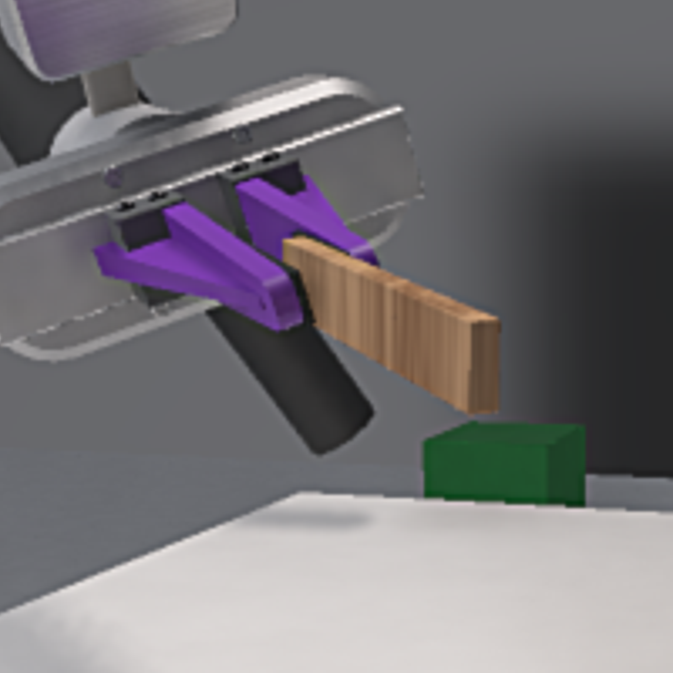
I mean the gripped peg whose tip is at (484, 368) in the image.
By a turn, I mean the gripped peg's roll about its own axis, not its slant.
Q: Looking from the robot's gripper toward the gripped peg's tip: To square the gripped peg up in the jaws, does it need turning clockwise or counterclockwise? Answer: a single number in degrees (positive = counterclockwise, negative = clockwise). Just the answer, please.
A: -16
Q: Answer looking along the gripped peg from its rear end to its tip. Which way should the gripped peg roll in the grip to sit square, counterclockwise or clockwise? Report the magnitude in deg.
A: Clockwise, 16 degrees
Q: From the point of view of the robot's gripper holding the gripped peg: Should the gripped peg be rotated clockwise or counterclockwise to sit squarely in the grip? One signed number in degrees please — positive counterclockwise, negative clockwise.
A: -16
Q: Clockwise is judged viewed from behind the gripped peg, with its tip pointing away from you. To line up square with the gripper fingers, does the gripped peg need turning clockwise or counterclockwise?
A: Clockwise
